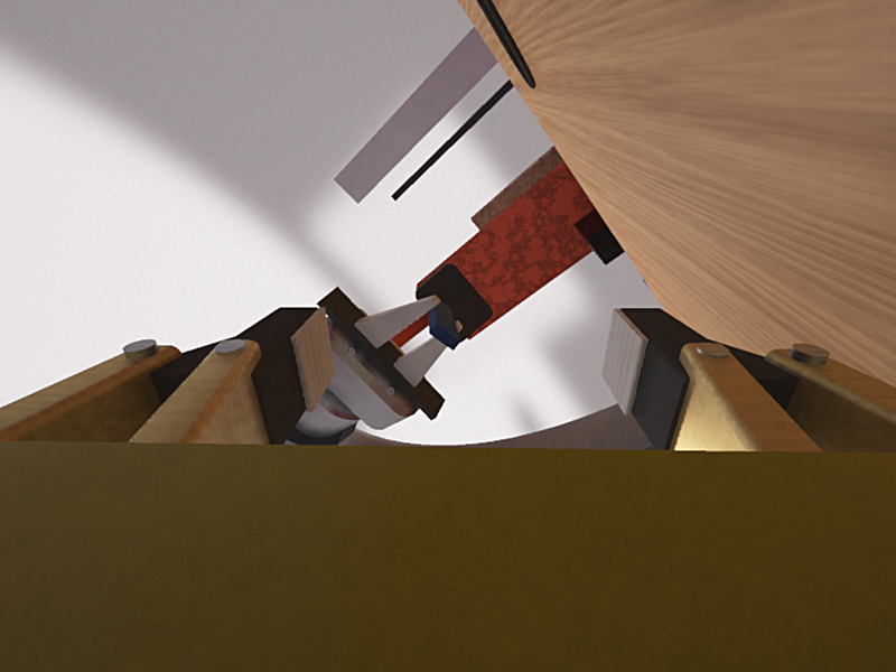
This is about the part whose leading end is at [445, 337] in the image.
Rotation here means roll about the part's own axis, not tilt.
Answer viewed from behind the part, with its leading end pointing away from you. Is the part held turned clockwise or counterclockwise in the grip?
clockwise

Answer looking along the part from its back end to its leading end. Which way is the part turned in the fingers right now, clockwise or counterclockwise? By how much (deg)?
clockwise, 12 deg
